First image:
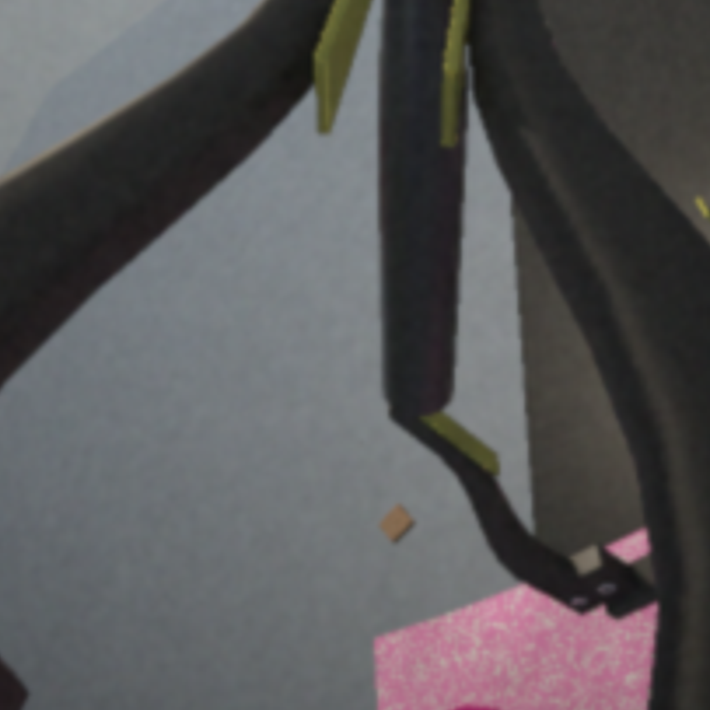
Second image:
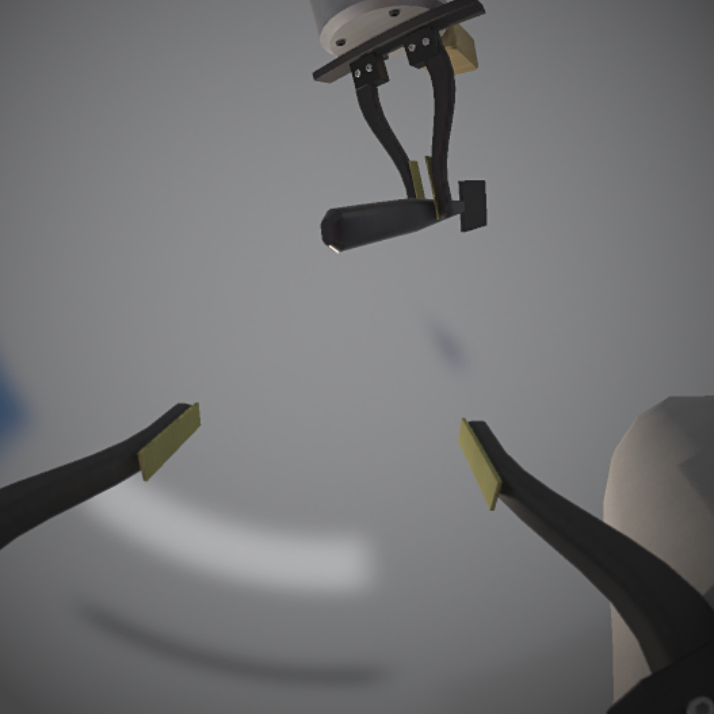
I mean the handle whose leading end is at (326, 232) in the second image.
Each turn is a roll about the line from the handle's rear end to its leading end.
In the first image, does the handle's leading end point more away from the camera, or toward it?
away
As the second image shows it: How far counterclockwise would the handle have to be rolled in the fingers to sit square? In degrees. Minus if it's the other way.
+8
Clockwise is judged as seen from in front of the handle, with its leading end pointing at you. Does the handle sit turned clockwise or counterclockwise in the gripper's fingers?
clockwise
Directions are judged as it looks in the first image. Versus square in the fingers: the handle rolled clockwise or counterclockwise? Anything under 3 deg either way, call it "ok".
counterclockwise
